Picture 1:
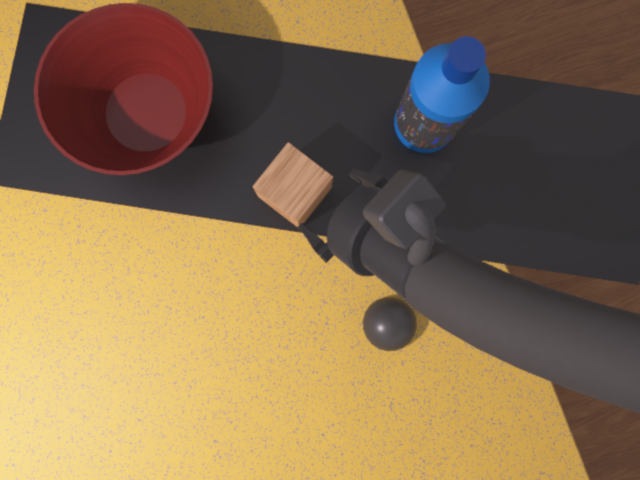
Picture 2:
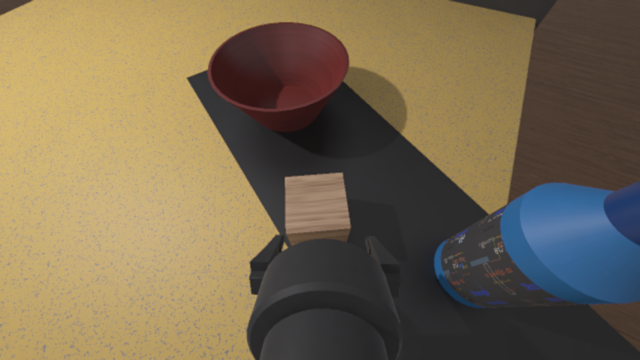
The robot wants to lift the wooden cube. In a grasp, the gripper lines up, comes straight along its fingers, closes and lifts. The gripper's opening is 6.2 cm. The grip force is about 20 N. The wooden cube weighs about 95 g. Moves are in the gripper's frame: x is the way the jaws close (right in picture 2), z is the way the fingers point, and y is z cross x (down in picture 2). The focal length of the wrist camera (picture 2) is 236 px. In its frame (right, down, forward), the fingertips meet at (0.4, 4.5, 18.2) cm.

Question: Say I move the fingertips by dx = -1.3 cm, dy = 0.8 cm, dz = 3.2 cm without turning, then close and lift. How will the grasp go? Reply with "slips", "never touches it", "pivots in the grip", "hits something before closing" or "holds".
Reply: hits something before closing

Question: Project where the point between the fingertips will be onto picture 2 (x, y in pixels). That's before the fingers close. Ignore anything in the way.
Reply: (311, 224)

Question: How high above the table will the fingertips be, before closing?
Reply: 3.9 cm

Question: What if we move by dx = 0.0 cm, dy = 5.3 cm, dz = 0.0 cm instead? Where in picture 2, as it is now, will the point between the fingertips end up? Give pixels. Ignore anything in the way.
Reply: (324, 291)

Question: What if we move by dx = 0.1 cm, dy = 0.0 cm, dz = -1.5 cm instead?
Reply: (326, 250)

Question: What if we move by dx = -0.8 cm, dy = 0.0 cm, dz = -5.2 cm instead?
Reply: (310, 291)

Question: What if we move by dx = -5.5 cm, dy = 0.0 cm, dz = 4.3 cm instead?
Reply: (266, 210)

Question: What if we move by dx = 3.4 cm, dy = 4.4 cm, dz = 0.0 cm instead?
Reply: (365, 283)

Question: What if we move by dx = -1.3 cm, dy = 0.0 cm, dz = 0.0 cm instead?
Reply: (308, 237)

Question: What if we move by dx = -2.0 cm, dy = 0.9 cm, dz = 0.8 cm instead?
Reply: (300, 241)

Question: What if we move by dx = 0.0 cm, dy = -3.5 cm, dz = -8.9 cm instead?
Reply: (324, 298)
